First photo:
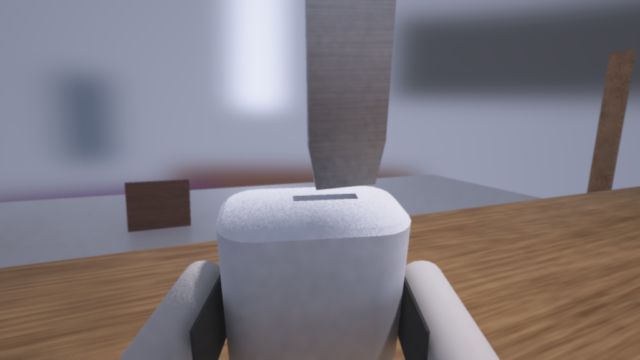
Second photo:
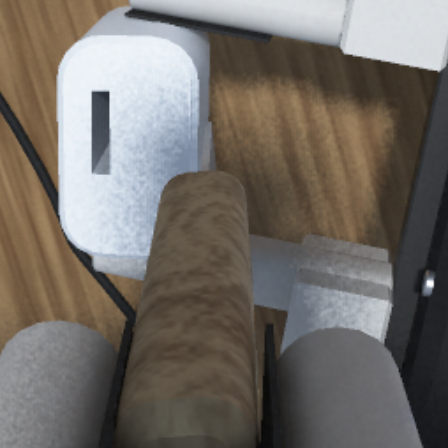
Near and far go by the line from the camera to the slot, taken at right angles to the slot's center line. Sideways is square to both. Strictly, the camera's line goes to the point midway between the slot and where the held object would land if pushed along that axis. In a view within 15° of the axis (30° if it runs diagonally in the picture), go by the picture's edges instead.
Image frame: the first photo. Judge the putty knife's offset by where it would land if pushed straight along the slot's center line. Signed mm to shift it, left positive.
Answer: 4 mm

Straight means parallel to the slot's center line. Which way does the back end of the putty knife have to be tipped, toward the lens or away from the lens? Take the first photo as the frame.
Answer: Away from the lens

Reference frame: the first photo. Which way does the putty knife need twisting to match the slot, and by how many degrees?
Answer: Clockwise, 6°

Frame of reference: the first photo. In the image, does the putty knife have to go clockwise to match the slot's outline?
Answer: Yes.

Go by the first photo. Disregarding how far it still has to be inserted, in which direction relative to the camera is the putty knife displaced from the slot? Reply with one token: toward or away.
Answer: toward
